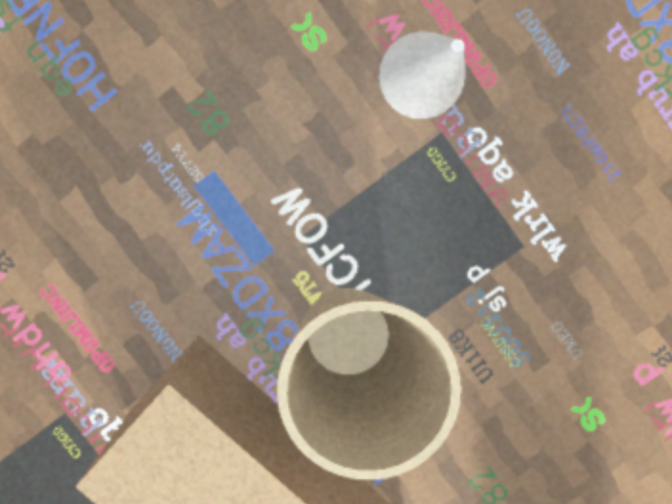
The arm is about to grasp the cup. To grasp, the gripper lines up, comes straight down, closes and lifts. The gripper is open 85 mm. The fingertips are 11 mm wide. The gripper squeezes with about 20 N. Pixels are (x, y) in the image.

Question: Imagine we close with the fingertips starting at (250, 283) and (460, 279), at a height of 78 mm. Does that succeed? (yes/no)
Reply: no
